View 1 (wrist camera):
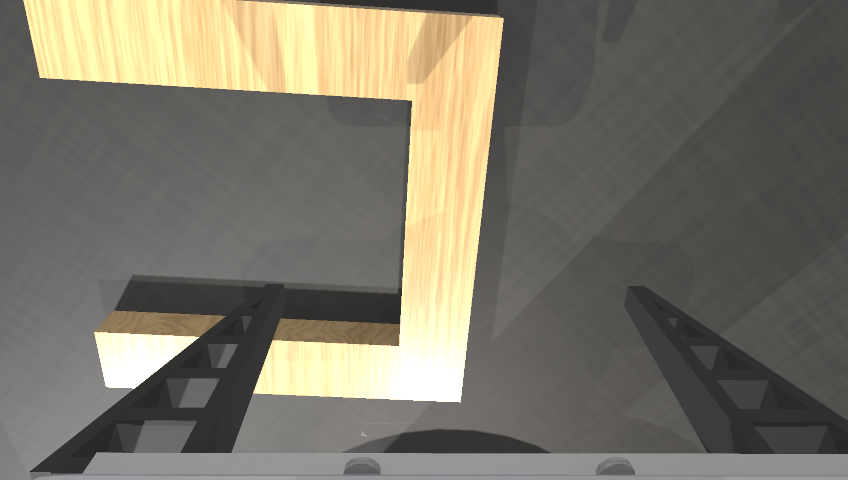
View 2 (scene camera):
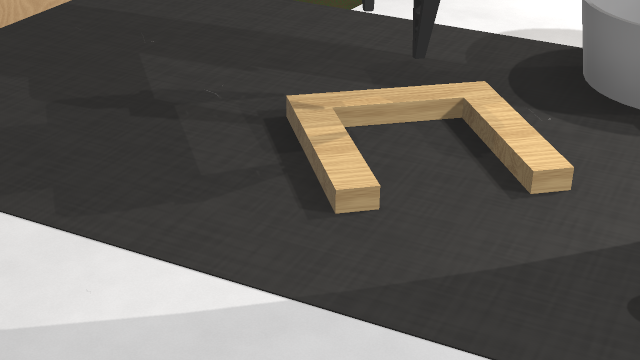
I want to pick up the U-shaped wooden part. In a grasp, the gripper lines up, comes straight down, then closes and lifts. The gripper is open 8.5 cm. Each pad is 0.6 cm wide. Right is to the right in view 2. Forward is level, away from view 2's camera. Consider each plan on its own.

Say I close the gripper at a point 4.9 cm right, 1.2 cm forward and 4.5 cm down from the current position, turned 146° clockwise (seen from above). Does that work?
No.

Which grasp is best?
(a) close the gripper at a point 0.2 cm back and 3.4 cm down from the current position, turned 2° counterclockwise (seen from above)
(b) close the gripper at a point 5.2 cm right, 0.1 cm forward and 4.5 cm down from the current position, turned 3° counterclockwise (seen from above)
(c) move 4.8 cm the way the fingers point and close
(c)

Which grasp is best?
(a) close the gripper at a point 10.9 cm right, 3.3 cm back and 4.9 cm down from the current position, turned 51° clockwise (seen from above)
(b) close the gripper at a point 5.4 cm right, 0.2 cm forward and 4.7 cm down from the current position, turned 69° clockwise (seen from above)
(b)

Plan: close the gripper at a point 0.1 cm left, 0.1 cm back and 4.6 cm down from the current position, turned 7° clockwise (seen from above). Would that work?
Yes

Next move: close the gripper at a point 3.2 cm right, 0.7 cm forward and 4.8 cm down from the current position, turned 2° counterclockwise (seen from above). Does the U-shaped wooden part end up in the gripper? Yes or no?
Yes

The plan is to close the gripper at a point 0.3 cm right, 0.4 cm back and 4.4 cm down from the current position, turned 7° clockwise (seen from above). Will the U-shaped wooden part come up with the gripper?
Yes.

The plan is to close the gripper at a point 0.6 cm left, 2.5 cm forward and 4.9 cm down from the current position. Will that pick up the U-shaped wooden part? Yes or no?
Yes
